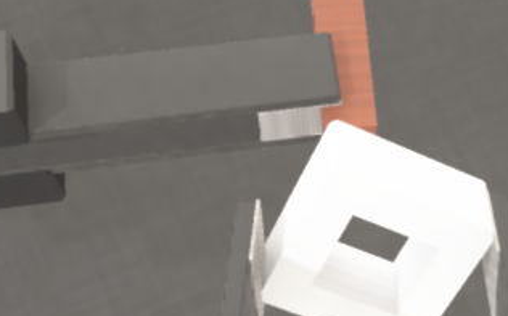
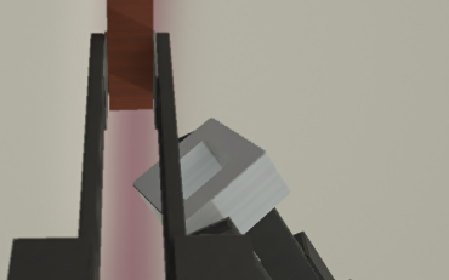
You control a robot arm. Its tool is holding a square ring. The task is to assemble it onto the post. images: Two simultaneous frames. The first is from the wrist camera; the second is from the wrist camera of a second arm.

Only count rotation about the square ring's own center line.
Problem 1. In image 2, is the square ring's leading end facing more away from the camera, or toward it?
Toward
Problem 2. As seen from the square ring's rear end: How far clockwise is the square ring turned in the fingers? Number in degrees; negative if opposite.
28
